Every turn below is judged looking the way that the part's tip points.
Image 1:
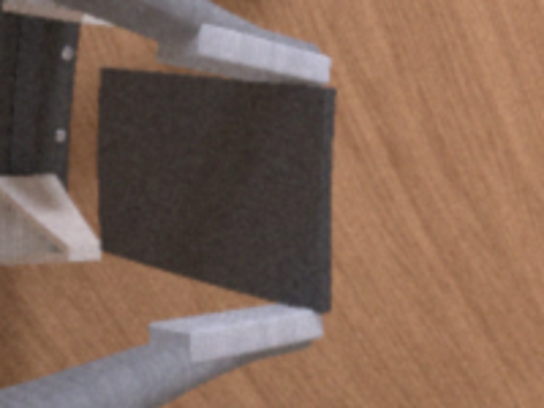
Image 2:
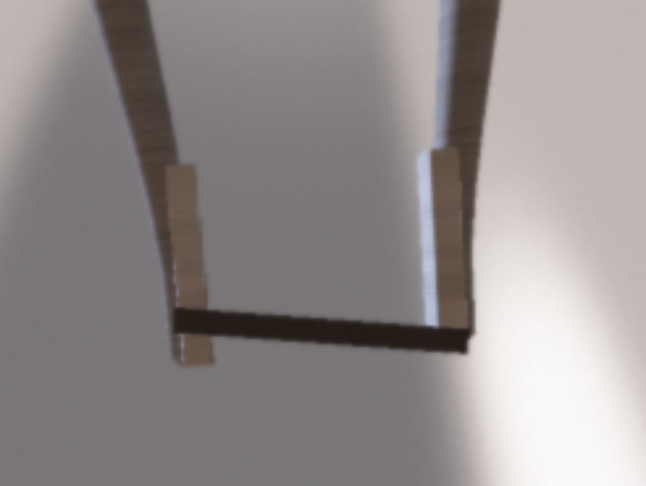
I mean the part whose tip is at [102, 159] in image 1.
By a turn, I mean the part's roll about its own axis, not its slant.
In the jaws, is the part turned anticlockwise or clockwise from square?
anticlockwise
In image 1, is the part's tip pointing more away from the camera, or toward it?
away
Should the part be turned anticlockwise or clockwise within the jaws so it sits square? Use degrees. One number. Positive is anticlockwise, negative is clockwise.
-8
